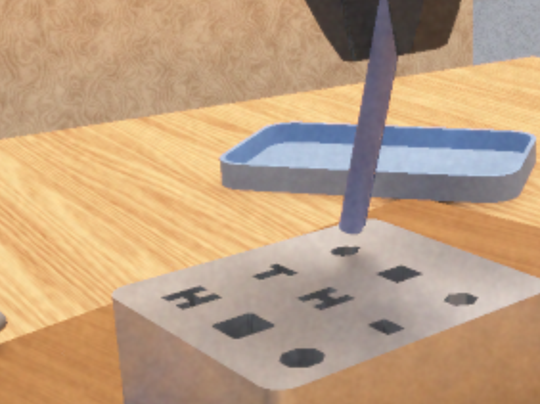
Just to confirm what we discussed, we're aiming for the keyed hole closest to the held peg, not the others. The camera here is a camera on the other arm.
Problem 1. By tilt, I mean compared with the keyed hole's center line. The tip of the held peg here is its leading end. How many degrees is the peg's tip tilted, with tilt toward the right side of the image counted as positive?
-11°
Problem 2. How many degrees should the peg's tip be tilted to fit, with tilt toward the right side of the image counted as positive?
11°
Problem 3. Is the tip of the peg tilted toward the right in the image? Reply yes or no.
no
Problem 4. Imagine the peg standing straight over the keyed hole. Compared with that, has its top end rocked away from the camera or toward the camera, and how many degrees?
Toward the camera, 14 degrees.
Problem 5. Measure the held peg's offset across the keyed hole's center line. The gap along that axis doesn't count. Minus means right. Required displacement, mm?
2 mm
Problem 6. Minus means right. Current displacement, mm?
-2 mm
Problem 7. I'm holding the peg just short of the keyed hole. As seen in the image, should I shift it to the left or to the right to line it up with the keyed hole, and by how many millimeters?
To the left, 2 mm
